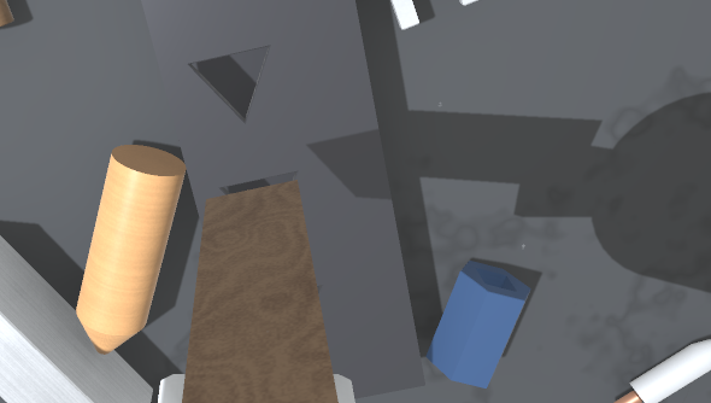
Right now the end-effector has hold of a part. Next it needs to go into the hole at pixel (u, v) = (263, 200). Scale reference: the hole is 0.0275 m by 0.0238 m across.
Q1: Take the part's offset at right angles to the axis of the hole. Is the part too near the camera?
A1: Yes
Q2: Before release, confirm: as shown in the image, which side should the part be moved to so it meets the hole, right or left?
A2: Right
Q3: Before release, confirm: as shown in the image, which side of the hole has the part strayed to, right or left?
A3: Left
